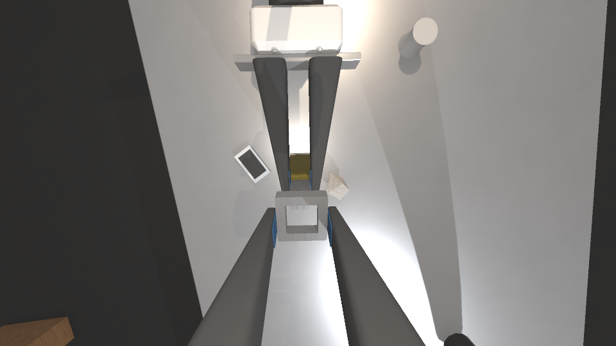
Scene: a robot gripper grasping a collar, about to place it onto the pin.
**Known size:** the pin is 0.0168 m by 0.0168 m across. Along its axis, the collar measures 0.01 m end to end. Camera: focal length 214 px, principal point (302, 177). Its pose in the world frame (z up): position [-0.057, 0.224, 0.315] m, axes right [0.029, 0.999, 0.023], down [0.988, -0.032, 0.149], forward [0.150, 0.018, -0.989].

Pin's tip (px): (300, 200)
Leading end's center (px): (301, 212)
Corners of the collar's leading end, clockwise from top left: (276, 191), (326, 190), (325, 231), (279, 233)
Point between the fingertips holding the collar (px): (301, 214)
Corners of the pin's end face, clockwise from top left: (289, 191), (311, 190), (311, 209), (290, 209)
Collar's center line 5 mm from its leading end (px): (301, 216)
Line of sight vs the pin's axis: 28°
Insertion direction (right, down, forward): [-0.01, -0.37, 0.93]
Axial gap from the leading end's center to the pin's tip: 21.7 mm
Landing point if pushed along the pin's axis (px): (301, 198)
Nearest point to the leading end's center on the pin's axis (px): (300, 214)
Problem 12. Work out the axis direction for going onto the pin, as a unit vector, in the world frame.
[-0.22, 0.01, -0.97]
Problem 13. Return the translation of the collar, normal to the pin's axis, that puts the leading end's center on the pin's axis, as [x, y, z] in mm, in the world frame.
[1.8, -0.7, -0.4]
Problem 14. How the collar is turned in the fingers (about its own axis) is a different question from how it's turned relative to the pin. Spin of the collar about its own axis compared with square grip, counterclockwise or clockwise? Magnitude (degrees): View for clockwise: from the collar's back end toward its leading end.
0°
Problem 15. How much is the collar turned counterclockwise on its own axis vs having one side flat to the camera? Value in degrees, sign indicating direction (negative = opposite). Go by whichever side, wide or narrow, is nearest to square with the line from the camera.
0
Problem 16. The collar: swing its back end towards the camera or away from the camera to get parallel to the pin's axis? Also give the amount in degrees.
0°
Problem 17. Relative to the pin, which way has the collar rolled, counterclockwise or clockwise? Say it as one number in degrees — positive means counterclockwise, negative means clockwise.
0
